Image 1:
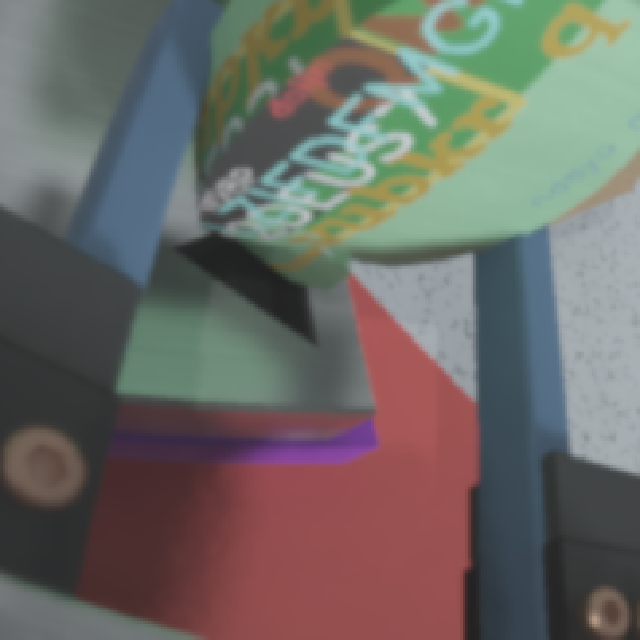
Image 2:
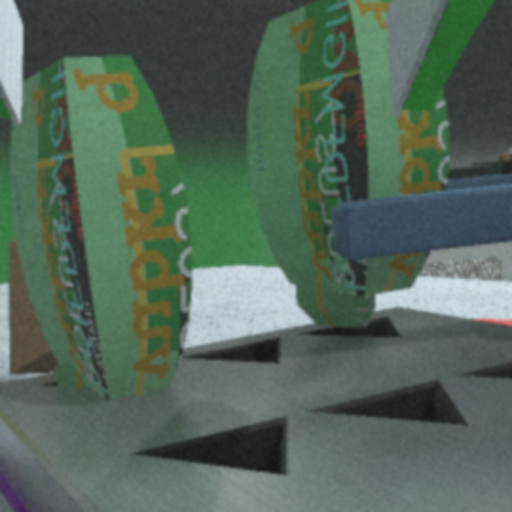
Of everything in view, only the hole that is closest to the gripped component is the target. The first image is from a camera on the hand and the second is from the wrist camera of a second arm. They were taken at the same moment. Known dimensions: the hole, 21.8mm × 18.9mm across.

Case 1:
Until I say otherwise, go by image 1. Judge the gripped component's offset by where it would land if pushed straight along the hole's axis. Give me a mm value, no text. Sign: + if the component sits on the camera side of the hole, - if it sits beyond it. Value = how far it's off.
-1.9

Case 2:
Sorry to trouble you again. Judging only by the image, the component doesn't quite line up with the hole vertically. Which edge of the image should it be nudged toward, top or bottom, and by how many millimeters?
Bottom, 2.1 mm

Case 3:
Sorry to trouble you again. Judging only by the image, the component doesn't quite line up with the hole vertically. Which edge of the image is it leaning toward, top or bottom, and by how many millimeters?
Top, 2.1 mm

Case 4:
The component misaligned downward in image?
No
